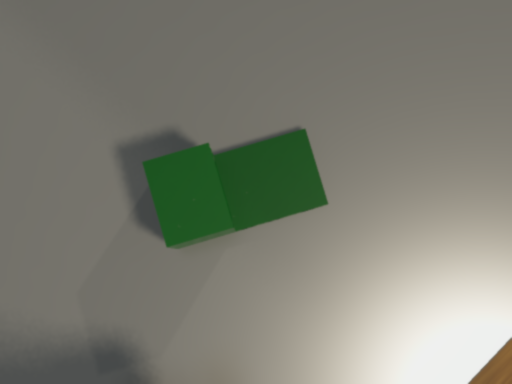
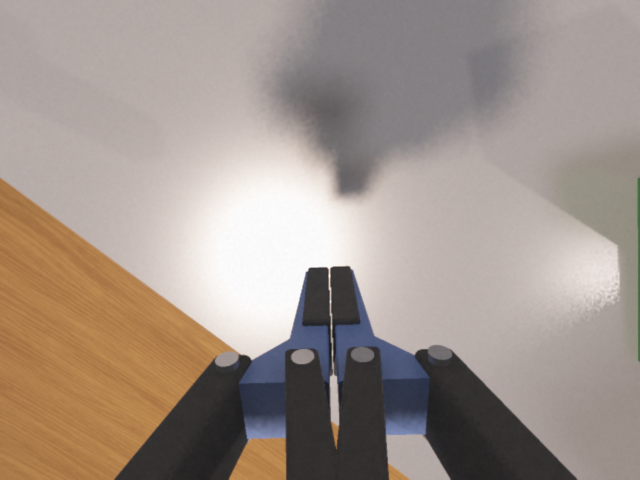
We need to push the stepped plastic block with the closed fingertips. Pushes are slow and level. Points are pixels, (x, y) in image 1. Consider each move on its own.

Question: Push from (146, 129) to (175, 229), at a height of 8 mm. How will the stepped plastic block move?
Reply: It slides, and turns counterclockwise by about 55° (seen from above).

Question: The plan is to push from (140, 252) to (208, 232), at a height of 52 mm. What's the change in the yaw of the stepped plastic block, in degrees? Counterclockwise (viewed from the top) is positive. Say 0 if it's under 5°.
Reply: 29

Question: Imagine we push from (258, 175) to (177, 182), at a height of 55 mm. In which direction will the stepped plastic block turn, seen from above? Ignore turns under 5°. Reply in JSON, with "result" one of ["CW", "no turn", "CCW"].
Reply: {"result": "CCW"}
